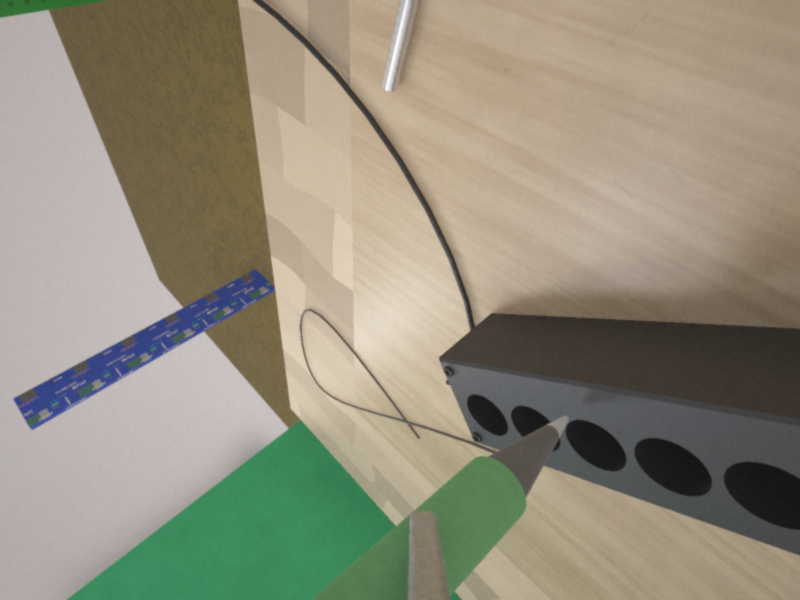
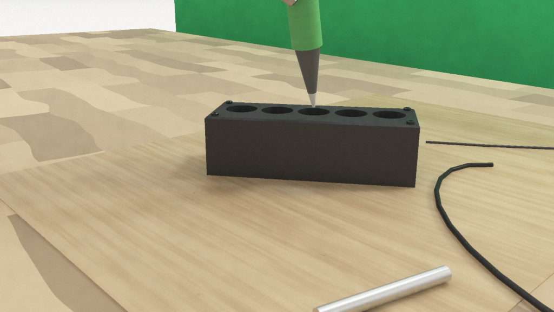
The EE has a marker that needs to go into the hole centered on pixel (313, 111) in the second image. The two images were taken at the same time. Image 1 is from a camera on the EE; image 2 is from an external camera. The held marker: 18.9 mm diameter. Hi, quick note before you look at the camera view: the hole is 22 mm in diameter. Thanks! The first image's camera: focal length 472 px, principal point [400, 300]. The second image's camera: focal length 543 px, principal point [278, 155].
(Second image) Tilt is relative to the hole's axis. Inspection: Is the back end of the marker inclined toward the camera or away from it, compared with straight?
The back end is inclined 11.0° toward the camera.
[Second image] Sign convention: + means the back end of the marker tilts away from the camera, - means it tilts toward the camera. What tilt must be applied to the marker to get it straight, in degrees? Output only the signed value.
+11.0
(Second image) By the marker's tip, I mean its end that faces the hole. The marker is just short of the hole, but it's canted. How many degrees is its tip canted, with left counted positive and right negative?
-6.8°
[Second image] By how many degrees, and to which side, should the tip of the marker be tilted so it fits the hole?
6.8° to the left
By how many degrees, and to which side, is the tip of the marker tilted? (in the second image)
6.8° to the right
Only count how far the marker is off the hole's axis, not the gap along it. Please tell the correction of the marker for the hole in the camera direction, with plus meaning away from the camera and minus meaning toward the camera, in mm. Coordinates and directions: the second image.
+17.2 mm
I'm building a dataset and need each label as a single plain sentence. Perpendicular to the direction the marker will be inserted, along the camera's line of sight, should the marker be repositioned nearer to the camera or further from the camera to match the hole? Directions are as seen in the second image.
It should be repositioned further from the camera.
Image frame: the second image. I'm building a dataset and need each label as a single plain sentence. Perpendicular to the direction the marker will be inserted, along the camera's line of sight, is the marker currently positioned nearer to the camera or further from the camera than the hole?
It is positioned nearer to the camera.
